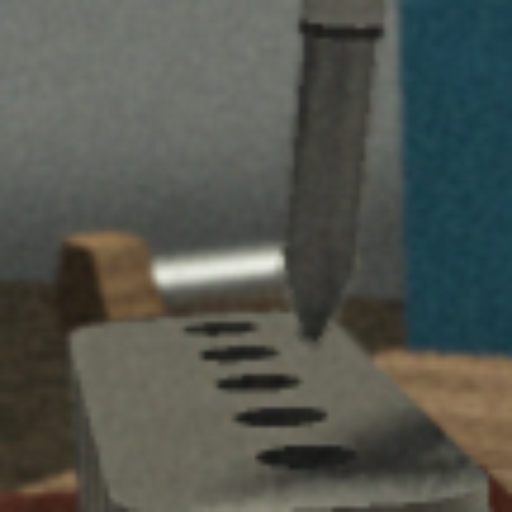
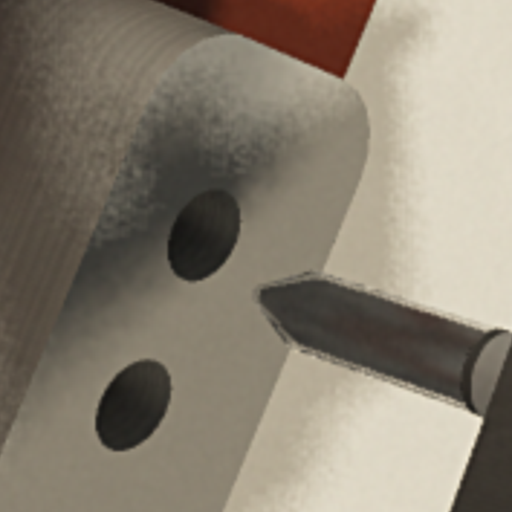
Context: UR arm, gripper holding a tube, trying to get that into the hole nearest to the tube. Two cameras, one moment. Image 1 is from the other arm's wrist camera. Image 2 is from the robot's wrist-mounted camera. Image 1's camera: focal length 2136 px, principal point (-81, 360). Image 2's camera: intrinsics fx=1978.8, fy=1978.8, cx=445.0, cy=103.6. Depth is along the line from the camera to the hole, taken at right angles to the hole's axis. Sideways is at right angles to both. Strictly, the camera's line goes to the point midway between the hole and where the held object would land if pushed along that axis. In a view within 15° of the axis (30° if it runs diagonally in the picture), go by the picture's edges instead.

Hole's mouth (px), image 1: (307, 456)
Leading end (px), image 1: (310, 345)
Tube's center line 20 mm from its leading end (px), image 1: (329, 151)
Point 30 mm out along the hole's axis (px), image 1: (296, 160)
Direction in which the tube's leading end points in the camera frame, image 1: [-0.04, 0.95, 0.30]
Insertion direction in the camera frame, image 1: [0.07, 0.98, 0.18]
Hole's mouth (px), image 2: (204, 235)
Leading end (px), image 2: (259, 294)
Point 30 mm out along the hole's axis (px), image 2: (417, 340)
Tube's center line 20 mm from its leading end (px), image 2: (400, 341)
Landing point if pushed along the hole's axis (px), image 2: (187, 257)
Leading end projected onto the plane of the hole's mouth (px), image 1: (314, 449)
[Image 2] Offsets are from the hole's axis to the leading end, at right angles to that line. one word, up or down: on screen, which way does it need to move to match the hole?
up
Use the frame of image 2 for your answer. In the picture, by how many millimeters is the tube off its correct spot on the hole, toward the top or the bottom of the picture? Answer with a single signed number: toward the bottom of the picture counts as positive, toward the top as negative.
+2.9 mm
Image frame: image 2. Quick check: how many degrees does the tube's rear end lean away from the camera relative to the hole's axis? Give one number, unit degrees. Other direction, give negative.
-7.1
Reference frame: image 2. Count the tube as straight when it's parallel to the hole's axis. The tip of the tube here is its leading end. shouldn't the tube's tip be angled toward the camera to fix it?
yes
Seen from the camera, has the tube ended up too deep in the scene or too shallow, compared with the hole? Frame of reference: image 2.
Too shallow
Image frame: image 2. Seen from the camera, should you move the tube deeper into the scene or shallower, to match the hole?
Deeper
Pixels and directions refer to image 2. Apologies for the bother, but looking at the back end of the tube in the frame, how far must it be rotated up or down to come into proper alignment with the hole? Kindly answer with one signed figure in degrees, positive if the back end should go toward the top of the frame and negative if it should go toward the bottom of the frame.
-5.8°
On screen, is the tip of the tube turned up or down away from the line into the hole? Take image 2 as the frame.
down
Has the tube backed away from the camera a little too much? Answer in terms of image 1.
Yes
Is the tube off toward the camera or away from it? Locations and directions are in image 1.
away
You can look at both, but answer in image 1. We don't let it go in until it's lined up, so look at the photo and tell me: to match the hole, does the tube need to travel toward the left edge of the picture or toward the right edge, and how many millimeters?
Toward the left edge, 0.8 mm
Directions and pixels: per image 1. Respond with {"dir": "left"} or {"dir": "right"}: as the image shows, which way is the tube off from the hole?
{"dir": "right"}
